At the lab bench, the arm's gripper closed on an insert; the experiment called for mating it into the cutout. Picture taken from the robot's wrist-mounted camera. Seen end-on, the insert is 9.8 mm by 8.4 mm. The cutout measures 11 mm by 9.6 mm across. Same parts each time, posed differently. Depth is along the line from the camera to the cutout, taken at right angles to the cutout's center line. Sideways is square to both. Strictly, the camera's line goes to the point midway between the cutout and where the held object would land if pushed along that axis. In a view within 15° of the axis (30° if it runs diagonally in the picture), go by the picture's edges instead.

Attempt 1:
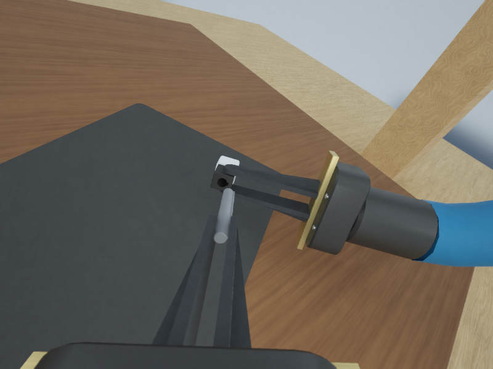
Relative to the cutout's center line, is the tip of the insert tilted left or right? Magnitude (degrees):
Left, 2.4°

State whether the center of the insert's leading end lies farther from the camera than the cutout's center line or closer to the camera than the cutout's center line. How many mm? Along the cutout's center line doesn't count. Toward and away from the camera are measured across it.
Closer, 4.2 mm

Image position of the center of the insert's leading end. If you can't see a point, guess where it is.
(228, 192)

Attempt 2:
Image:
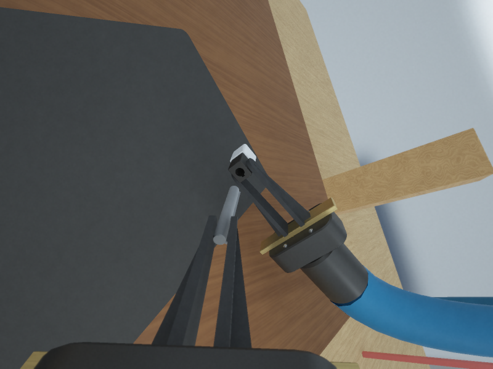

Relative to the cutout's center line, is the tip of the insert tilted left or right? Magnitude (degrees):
Right, 0.5°

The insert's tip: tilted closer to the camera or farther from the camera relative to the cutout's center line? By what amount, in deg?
Farther, 0.4°

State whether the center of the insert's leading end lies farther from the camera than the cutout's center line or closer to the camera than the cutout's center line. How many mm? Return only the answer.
Closer, 3.6 mm

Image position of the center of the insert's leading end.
(234, 189)

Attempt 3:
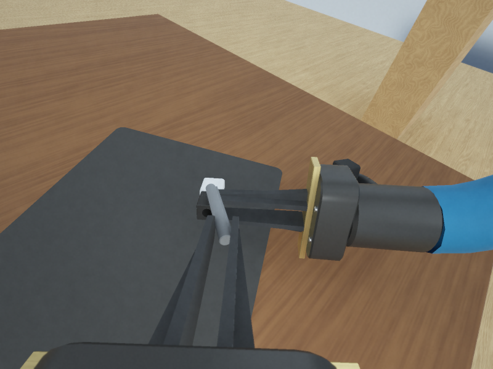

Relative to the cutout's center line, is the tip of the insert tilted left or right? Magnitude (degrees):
Left, 16.0°

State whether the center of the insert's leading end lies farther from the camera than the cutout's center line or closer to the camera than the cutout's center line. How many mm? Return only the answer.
Closer, 31.5 mm

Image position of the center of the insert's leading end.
(210, 187)

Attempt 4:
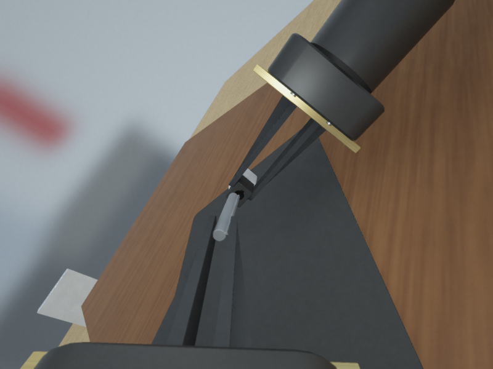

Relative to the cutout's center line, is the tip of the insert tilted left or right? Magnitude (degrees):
Left, 0.5°

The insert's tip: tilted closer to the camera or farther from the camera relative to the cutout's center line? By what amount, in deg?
Farther, 1.4°

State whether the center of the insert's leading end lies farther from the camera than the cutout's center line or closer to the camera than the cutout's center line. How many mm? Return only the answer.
Closer, 1.5 mm

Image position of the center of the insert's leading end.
(233, 197)

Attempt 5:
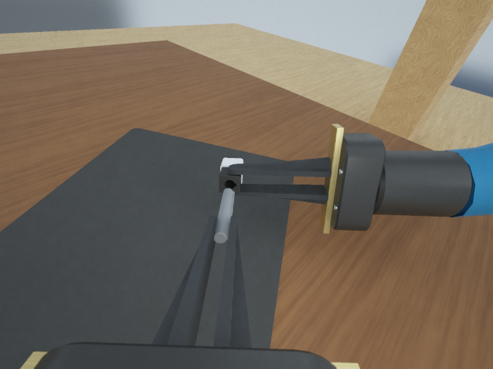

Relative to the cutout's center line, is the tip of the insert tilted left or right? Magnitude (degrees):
0.0°

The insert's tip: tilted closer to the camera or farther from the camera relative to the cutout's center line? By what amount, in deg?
0.0°

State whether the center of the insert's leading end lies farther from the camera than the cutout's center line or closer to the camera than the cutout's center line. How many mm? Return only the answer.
0.0 mm

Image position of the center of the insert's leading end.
(228, 192)

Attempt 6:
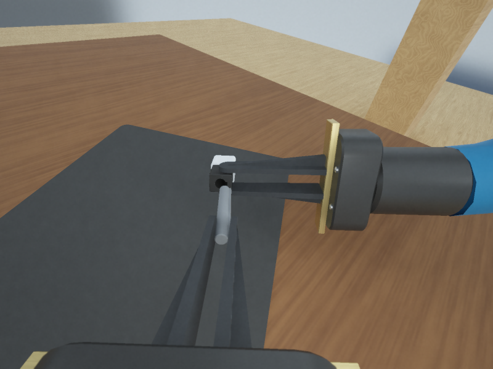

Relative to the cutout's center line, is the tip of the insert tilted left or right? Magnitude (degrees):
Left, 3.0°

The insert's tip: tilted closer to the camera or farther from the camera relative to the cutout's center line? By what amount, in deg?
Closer, 1.8°

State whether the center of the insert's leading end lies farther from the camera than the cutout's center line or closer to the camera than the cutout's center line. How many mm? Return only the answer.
Farther, 1.5 mm

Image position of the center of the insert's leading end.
(224, 189)

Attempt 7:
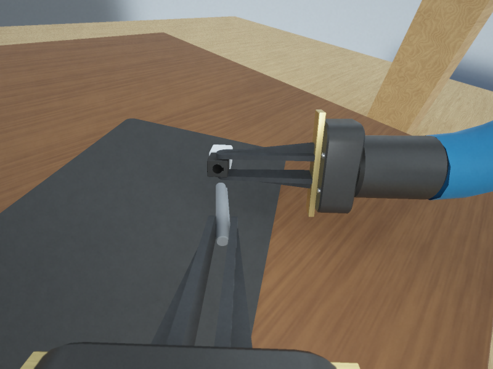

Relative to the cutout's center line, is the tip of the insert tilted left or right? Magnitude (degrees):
Left, 8.4°

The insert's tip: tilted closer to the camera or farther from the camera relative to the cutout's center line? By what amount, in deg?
Closer, 3.9°

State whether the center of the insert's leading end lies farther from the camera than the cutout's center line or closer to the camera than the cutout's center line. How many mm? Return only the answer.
Farther, 2.0 mm

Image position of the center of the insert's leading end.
(220, 186)

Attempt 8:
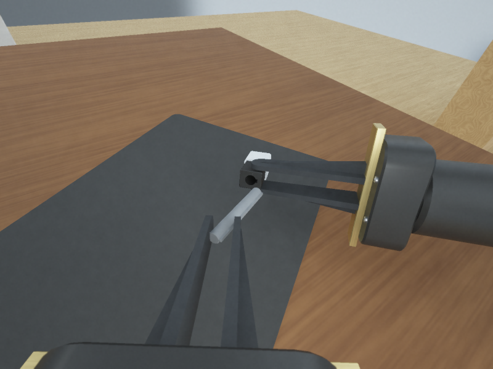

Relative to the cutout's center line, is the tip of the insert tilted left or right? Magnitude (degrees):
Right, 12.5°

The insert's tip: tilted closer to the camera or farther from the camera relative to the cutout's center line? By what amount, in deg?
Closer, 7.2°

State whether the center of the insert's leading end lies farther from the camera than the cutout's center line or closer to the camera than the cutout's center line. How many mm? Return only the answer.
Farther, 1.8 mm

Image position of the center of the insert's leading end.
(257, 191)
